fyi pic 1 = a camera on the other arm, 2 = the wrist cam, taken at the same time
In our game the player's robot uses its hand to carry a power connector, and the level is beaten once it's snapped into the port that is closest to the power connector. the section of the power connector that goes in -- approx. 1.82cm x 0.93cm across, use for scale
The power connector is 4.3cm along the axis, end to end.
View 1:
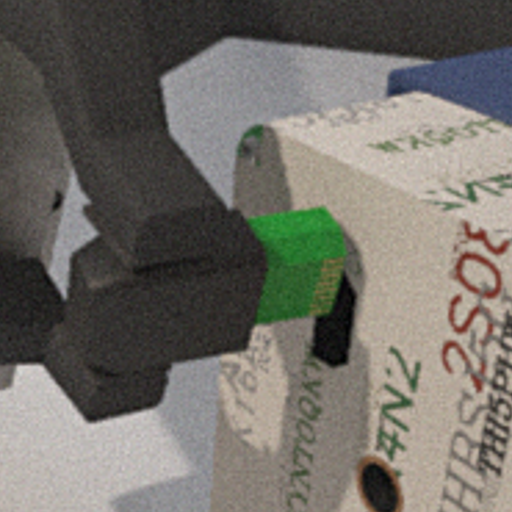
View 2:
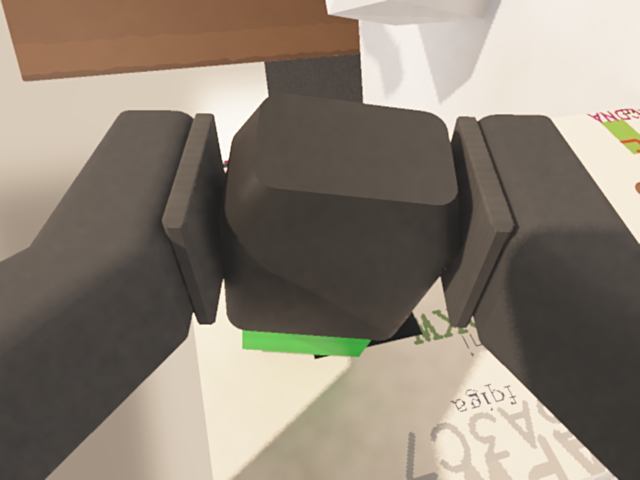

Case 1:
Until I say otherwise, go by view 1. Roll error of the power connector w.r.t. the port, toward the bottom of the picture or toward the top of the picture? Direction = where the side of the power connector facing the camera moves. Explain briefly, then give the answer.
Across its tip, its midline runs from [314, 248] to [339, 284]
Matched to the port, that would run from [313, 254] to [340, 277]
So it's rolled about 16° toward the bottom of the picture
Final answer: down
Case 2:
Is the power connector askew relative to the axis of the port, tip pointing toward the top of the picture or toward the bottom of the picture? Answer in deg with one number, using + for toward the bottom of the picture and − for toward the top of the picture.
+4
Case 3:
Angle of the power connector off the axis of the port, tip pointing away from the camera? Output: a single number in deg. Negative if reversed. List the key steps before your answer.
If it were straight, the power connector would be seen about 55° from end-on
It's seen about 64° from end-on
Its back end leans 64 - 55 = 9° further from the camera, so its tip points nearer to the camera
Final answer: -9
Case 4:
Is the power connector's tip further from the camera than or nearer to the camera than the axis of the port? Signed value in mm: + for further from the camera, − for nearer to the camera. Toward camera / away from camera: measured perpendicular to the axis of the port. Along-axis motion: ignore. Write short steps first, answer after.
View 1: tip at [326, 265], port at [334, 318]
View 2: tip at [302, 325], port at [360, 320]
Let g be the gap along the axis, d the offset away from view 1's camera, and s the offset downward in view 1
s ≈ -8.7 mm
In view 1 it looks -1.1 mm out along the axis: 0.82 g + 0.57 d + 0.01 s = -1.1
In view 2 it looks -8.8 mm across the axis (right is positive): 0.9 d + 0.44 s = -8.8
Solving: g = 2.6 mm, d = -5.5 mm
Final answer: -5.5
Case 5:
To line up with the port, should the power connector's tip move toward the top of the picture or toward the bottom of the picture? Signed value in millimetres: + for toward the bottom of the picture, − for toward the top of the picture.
+8.7
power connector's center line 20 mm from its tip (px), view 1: [211, 285]
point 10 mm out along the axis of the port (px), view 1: [283, 330]
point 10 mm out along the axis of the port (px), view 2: [369, 287]
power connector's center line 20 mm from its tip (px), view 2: [319, 268]
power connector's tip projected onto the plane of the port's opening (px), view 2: [301, 333]
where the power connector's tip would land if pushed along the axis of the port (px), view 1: [340, 262]
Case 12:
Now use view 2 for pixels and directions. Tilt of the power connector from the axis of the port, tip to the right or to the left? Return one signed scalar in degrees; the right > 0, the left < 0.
-6
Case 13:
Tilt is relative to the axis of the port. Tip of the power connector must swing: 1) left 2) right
2
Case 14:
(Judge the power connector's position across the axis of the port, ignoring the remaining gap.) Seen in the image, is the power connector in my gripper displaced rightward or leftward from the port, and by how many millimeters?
Leftward, 9.3 mm
